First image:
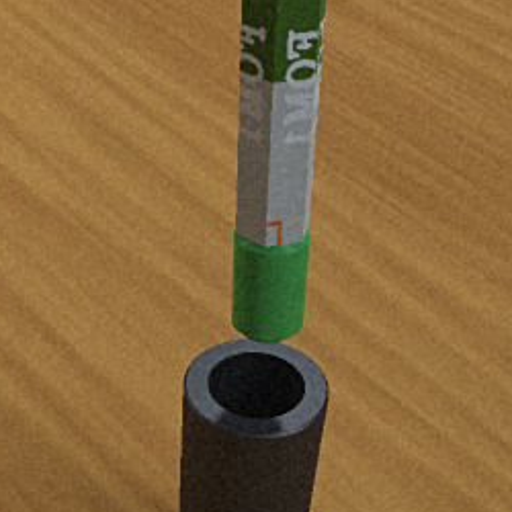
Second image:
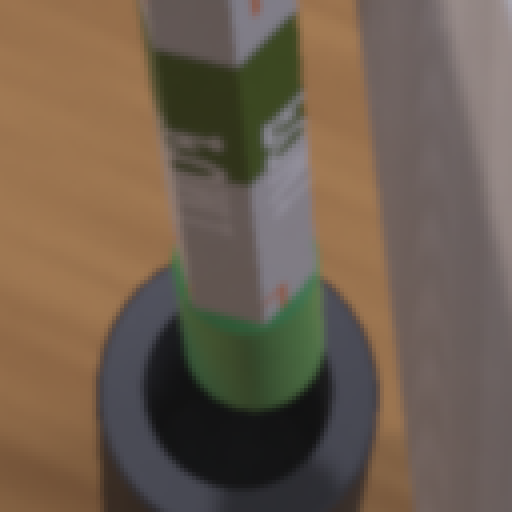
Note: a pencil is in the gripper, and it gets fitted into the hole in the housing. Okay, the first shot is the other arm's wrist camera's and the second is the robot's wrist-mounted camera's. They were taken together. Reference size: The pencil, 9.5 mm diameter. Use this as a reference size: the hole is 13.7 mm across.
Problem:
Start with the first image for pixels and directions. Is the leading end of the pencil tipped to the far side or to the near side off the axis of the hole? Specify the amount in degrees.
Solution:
5 degrees to the near side
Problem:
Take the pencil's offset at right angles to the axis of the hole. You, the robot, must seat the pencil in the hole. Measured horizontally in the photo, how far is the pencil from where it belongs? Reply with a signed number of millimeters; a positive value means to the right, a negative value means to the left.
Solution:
+0.6 mm
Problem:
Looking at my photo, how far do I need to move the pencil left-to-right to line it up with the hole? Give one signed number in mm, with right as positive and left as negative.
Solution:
-0.6 mm
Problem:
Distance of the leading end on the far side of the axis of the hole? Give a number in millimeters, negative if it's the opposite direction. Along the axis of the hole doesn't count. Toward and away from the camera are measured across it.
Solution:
-0.8
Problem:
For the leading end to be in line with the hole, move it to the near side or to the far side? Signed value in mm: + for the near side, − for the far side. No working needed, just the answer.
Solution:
-0.8
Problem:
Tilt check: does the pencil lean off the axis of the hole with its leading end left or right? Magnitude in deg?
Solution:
3 degrees right
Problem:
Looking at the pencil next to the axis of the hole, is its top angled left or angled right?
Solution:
Left
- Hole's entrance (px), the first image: (256, 384)
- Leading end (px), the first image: (267, 326)
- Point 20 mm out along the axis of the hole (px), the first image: (268, 266)
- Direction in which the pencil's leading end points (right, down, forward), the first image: [-0.01, 0.71, 0.70]
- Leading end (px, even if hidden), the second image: (255, 343)
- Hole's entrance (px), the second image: (238, 388)
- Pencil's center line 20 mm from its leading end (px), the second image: (240, 215)
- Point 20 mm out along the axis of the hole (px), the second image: (245, 289)
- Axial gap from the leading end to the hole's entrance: 11.1 mm
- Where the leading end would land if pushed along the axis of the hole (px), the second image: (250, 395)
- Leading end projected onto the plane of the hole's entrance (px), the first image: (260, 389)
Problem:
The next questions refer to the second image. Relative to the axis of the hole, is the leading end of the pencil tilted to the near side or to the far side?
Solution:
Near side
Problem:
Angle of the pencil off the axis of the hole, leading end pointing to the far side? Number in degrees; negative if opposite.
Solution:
-3
